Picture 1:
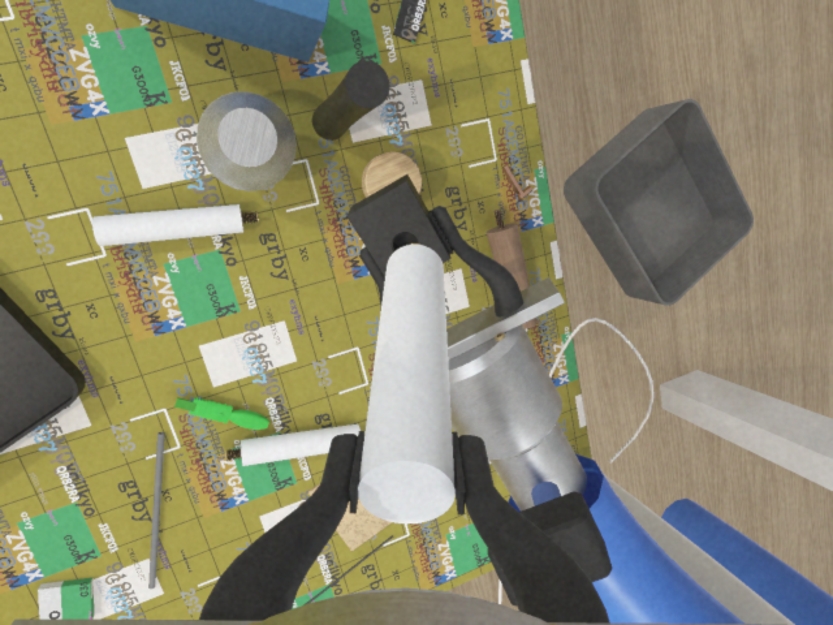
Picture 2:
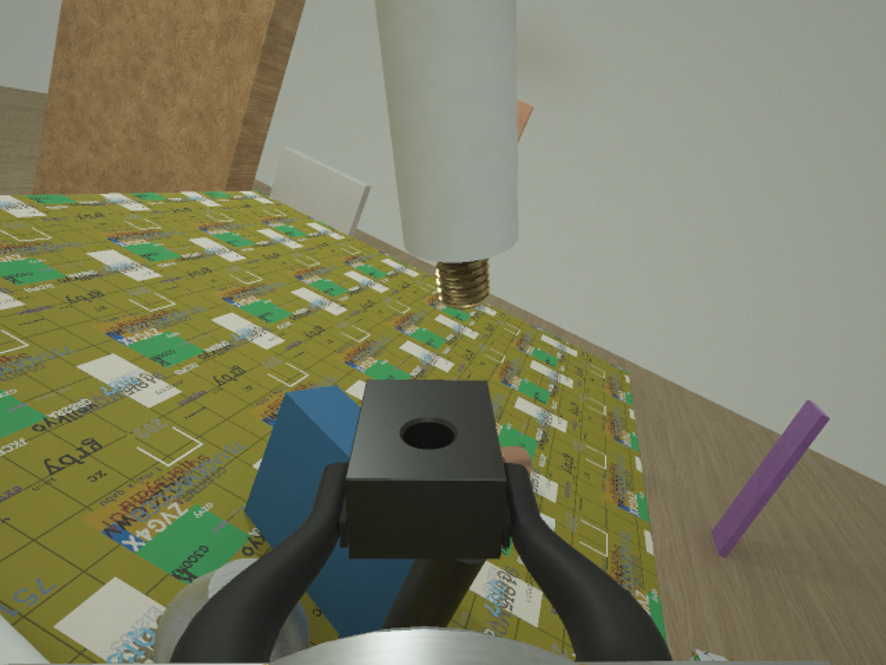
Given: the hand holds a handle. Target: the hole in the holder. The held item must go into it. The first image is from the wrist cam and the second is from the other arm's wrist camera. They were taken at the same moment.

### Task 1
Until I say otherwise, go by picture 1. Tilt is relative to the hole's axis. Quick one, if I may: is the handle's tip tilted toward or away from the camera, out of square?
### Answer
Toward
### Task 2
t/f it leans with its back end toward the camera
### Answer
false
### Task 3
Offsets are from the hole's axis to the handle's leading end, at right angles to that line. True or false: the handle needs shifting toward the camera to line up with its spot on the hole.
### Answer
False
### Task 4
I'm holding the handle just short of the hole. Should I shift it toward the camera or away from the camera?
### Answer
I should shift it away from the camera.
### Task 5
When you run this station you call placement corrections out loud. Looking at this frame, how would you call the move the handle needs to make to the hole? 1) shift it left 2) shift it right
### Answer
1
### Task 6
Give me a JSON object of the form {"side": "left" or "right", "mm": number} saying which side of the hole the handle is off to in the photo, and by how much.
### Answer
{"side": "right", "mm": 4}
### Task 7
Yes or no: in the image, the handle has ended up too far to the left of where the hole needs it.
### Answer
No
